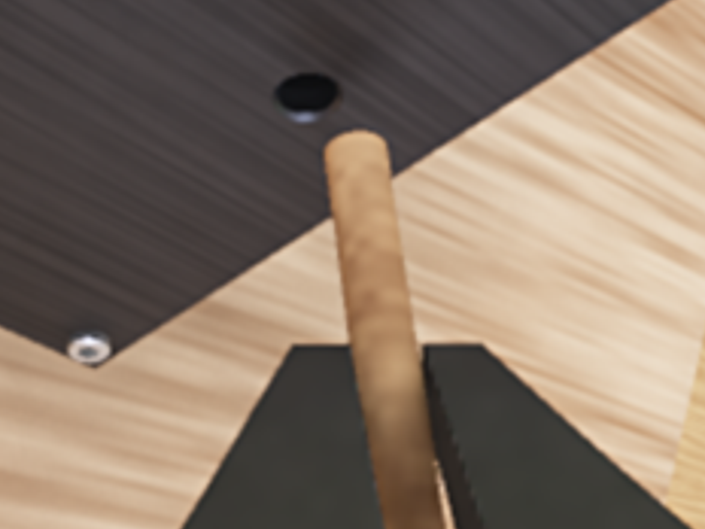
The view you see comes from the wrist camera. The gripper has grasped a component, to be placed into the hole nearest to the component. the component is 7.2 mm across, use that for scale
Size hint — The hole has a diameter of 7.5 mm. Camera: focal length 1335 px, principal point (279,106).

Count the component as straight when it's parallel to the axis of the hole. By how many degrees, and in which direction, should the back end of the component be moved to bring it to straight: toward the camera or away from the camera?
5°, toward the camera
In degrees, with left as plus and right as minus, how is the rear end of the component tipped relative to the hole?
-2°
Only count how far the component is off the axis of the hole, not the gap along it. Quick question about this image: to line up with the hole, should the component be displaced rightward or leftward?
It should be displaced leftward.
